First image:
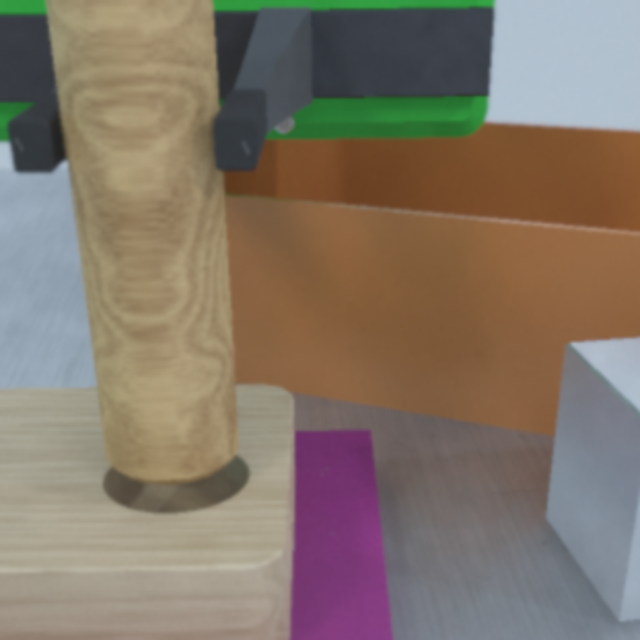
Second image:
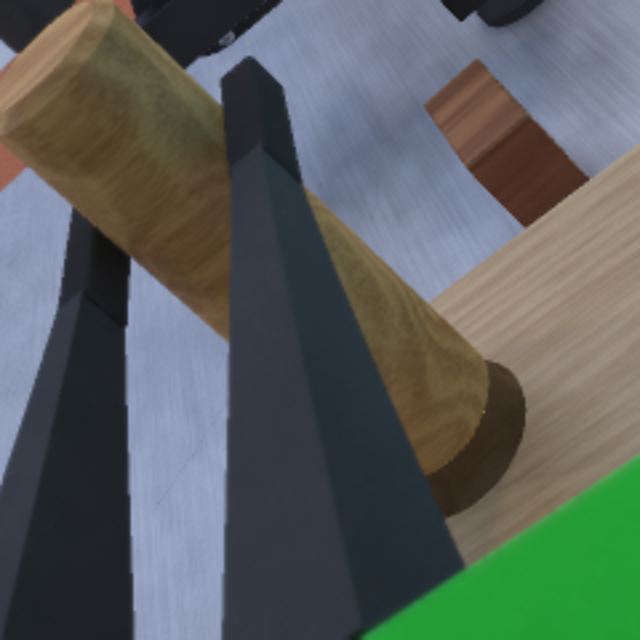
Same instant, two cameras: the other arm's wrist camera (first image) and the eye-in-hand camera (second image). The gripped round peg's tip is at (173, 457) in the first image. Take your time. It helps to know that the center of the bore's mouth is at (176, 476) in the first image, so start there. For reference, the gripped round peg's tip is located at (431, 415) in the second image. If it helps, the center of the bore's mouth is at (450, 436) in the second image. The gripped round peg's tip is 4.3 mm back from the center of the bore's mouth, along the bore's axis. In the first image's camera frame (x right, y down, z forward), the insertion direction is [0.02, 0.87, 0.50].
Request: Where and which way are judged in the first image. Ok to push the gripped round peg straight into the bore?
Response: Yes. It's lined up and straight, so guide it straight in.
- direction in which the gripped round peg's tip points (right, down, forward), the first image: [0.02, 0.87, 0.49]
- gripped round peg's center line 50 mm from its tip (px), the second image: (206, 208)
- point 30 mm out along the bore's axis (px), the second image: (320, 317)
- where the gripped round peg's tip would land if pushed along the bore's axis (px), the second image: (449, 432)
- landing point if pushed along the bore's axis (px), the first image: (175, 478)
